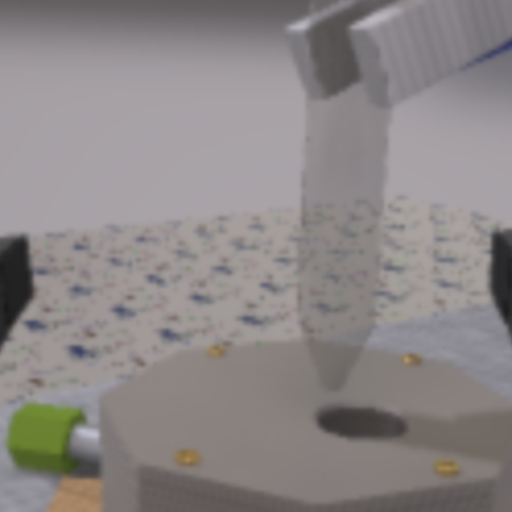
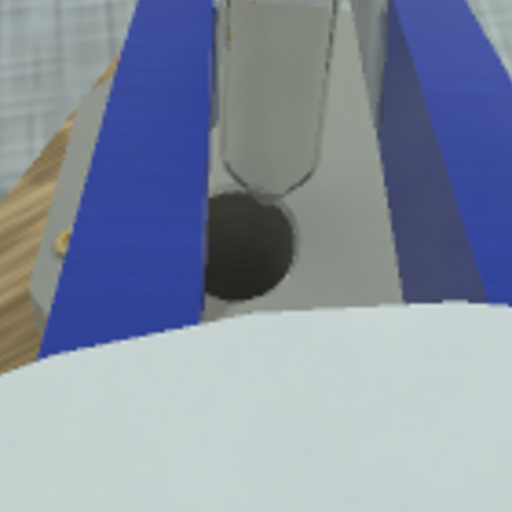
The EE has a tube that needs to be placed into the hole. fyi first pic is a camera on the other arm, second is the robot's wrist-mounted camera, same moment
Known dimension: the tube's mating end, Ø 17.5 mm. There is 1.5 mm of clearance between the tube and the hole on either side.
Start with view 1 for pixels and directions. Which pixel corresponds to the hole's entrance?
[362, 419]
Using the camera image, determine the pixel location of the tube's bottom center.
[332, 388]
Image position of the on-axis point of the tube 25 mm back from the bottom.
[338, 277]
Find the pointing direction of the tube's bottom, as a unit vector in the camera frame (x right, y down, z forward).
[-0.04, 0.97, 0.25]
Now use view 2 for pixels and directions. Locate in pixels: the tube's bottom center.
[266, 194]
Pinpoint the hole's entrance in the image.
[237, 241]
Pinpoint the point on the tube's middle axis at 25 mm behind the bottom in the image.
[272, 114]
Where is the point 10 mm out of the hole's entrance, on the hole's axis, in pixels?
[236, 210]
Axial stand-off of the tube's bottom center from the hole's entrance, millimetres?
6.3 mm
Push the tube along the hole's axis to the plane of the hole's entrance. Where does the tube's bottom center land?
[267, 213]
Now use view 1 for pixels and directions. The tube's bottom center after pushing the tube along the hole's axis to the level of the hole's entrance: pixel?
[330, 414]
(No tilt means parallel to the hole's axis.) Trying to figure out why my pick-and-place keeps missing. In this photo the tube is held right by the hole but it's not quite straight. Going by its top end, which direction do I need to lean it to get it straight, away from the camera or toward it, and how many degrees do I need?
Toward the camera, 2.9°
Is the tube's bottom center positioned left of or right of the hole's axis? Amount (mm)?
7.2 mm left
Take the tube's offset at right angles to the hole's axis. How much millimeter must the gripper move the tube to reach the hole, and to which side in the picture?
7.2 mm to the right
